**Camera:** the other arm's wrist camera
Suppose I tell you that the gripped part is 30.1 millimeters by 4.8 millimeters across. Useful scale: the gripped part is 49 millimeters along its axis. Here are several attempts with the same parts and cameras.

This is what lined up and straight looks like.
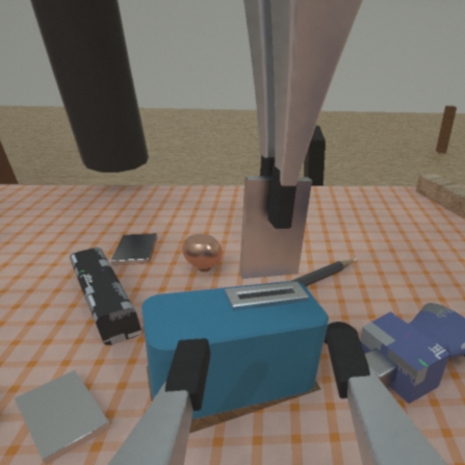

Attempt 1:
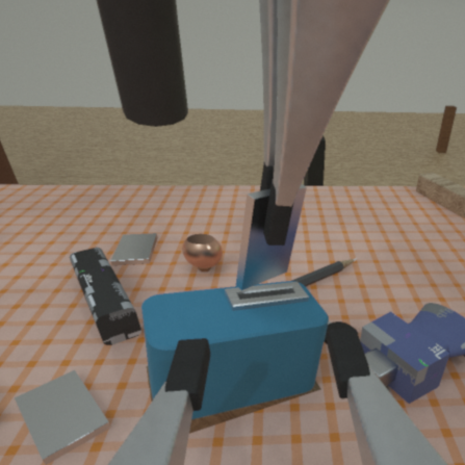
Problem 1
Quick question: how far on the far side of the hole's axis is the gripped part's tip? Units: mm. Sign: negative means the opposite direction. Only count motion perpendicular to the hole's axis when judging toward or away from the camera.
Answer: -1.4

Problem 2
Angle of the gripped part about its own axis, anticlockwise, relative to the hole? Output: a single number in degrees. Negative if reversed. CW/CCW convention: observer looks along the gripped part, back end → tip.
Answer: +21

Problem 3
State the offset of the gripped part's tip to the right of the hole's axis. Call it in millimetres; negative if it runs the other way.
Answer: -3.3
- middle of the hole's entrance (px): (267, 292)
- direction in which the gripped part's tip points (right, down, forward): [-0.21, 0.73, 0.65]
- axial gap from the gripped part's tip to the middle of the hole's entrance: 8.9 mm

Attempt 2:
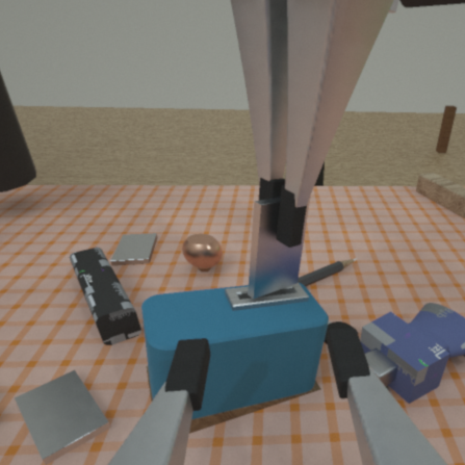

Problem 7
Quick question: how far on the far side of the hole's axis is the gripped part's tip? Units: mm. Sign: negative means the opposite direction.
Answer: +1.5

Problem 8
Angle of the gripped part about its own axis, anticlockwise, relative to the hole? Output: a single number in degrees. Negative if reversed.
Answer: +19

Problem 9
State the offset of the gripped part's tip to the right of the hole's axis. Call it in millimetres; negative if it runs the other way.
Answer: +2.9
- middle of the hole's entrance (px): (267, 292)
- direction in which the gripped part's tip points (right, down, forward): [-0.14, 0.83, 0.54]
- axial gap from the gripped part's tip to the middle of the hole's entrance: 1.7 mm

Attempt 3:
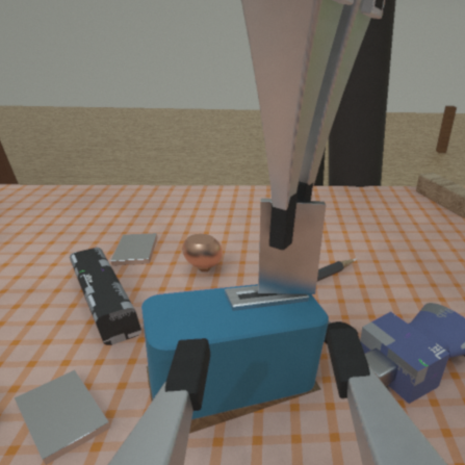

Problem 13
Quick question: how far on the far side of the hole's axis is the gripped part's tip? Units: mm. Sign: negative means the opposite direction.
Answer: +1.7

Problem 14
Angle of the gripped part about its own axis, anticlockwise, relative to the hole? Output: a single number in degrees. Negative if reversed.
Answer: -17

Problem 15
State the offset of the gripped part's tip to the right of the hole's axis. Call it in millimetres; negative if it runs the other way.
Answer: +9.9
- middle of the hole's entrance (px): (267, 292)
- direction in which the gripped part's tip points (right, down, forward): [-0.09, 0.84, 0.53]
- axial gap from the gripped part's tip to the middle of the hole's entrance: 0.9 mm

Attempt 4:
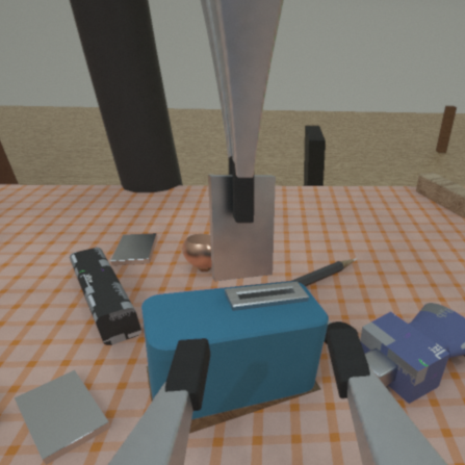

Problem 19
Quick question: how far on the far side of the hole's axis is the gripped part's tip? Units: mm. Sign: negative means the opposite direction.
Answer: -1.5

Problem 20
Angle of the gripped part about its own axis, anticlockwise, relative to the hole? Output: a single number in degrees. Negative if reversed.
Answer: +2

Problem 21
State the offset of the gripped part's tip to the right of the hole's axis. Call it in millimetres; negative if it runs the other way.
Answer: -13.0
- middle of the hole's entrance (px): (267, 292)
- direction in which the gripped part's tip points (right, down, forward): [-0.06, 0.91, 0.42]
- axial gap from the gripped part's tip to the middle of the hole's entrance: 9.2 mm

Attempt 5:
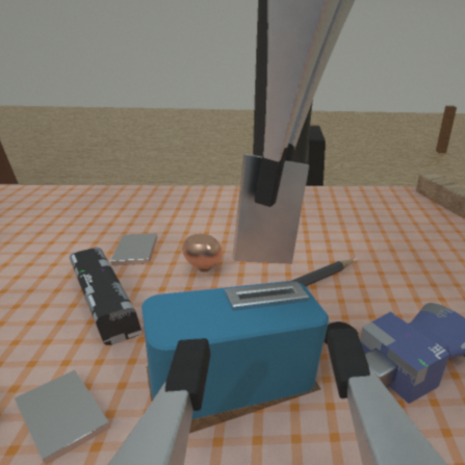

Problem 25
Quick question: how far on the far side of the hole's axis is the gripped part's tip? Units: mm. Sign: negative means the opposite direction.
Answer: +1.5

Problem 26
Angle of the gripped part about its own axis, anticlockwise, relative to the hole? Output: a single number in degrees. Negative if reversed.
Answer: -3

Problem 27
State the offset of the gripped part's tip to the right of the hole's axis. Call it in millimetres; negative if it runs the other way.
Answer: -3.9
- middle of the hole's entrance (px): (267, 292)
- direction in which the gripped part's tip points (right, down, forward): [-0.18, 0.91, 0.38]
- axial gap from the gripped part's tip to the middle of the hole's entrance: 17.2 mm

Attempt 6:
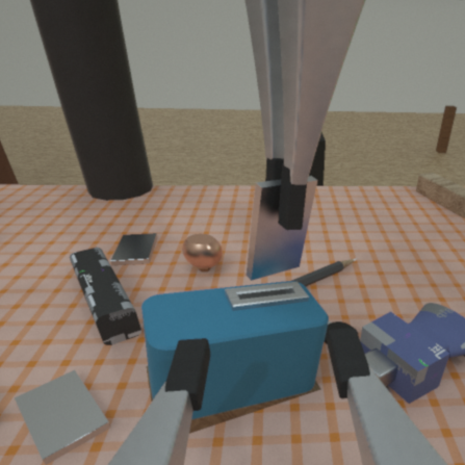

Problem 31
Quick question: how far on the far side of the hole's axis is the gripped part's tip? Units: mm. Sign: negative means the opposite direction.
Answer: +3.2

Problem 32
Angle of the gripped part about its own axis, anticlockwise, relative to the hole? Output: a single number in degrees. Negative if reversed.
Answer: +14

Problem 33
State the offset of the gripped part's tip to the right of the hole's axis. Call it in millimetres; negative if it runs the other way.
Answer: +2.0
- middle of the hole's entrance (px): (267, 292)
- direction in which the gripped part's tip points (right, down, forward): [-0.18, 0.75, 0.63]
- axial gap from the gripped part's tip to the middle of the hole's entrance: 11.2 mm

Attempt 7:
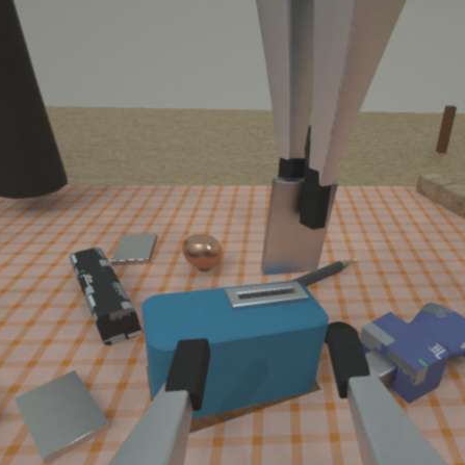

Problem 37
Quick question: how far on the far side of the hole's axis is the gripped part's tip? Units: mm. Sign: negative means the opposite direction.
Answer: +4.9

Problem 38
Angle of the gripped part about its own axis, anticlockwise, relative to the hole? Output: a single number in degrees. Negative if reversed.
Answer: -1

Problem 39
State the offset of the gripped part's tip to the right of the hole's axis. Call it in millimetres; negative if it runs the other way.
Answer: +9.9
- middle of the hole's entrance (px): (267, 292)
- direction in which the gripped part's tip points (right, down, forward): [-0.18, 0.77, 0.61]
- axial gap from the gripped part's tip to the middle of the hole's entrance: 11.8 mm
